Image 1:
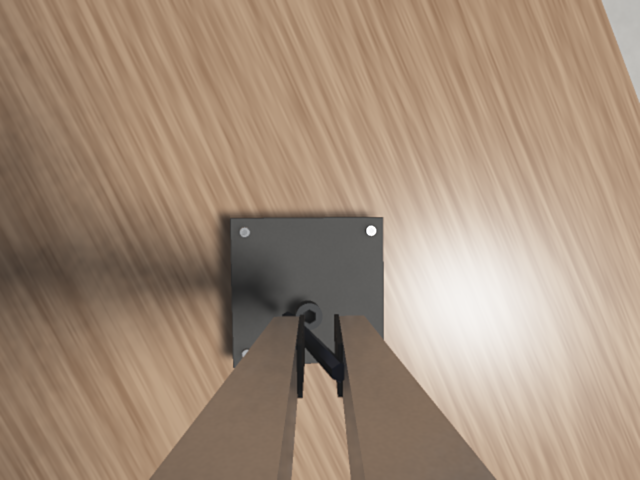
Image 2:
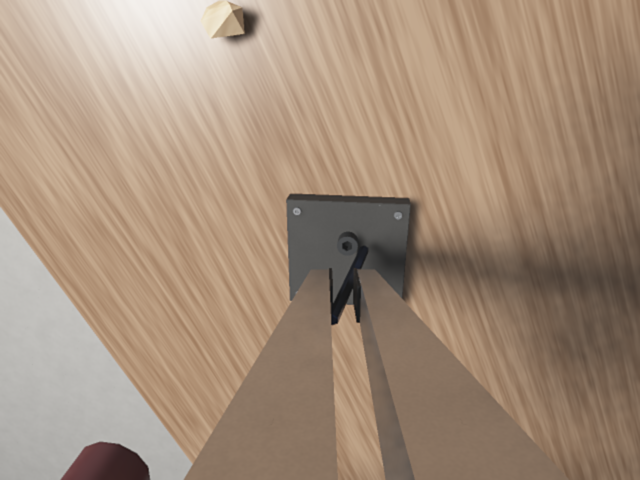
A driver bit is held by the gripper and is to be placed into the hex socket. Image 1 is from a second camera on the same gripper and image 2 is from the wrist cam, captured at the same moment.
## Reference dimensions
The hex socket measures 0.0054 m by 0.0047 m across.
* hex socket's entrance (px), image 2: (347, 246)
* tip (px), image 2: (364, 249)
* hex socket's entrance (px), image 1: (309, 316)
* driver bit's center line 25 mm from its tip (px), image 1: (302, 333)
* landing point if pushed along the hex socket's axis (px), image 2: (364, 248)
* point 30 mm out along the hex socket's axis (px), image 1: (318, 337)
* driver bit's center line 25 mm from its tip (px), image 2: (353, 272)
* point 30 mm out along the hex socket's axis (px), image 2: (342, 275)
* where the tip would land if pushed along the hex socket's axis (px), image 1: (287, 316)
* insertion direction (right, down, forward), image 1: [-0.14, -0.04, 0.99]
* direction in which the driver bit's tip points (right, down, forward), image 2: [0.26, -0.39, 0.88]
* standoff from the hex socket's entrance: 2 mm
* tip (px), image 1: (287, 317)
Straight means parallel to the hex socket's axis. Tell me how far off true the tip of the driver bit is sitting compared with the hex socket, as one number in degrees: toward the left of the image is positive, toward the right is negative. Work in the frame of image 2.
-8.7°
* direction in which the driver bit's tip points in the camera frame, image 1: [-0.29, -0.04, 0.96]
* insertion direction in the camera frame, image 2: [0.11, -0.40, 0.91]
